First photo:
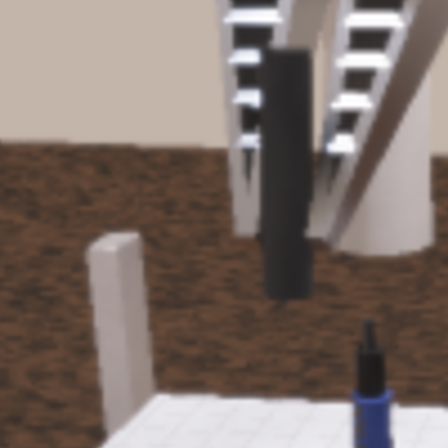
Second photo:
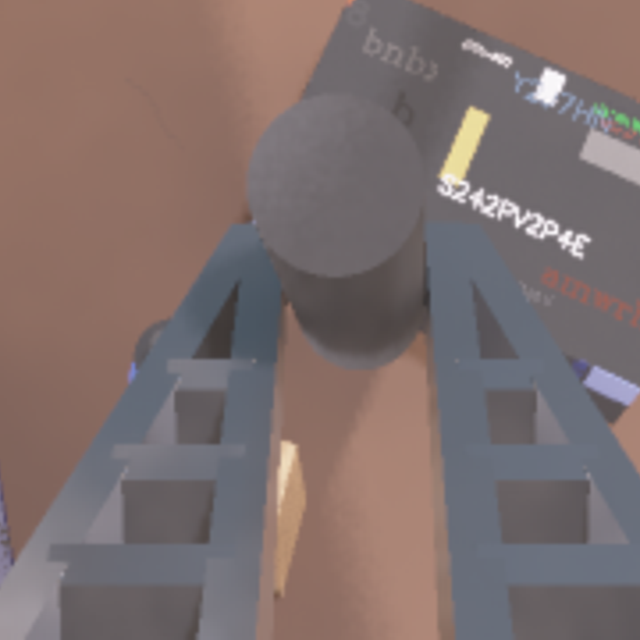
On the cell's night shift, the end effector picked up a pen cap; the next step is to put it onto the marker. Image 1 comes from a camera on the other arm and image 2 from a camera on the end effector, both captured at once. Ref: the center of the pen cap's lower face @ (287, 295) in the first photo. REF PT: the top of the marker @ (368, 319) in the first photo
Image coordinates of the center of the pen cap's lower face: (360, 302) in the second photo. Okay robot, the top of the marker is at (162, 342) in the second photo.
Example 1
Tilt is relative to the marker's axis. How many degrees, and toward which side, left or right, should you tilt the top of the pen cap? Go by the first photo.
3 degrees, left
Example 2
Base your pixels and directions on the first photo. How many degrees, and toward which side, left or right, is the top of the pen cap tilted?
3 degrees, right
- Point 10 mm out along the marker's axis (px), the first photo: (366, 270)
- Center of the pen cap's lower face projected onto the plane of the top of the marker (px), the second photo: (360, 314)
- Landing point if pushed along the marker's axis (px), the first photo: (288, 319)
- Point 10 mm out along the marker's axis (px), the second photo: (151, 317)
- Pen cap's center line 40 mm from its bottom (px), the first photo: (285, 86)
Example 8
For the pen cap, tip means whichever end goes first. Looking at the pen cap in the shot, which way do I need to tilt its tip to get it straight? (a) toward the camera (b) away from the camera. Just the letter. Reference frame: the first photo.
b
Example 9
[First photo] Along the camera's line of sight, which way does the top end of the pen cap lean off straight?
Away from the camera
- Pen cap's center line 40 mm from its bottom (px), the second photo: (340, 206)
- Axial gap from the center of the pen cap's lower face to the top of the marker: 0.0050 m
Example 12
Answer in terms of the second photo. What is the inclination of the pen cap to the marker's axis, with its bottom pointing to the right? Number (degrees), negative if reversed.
+2
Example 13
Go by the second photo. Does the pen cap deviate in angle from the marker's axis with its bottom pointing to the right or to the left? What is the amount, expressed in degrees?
Right, 2°
